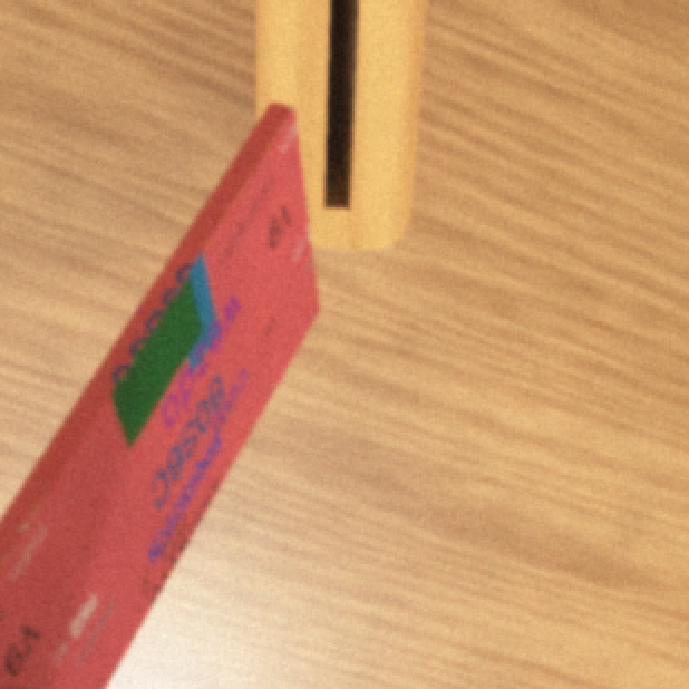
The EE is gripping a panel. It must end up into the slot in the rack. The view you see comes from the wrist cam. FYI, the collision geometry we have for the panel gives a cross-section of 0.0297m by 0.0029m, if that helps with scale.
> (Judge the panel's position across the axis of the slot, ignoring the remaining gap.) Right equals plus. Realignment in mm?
7 mm
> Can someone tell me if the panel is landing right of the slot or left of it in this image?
It's landing left of it.
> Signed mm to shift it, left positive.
-7 mm
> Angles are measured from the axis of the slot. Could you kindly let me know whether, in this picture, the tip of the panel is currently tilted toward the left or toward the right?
The tip is tilted toward the right.
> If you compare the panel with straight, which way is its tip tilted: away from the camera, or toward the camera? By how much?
Toward the camera, 20 degrees
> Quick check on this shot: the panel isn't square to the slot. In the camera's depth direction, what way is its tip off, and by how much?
Toward the camera, 20°
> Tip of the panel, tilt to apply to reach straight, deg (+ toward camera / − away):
-20°
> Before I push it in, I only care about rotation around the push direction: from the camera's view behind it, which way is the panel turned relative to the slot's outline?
Counterclockwise
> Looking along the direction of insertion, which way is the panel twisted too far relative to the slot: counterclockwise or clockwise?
counterclockwise
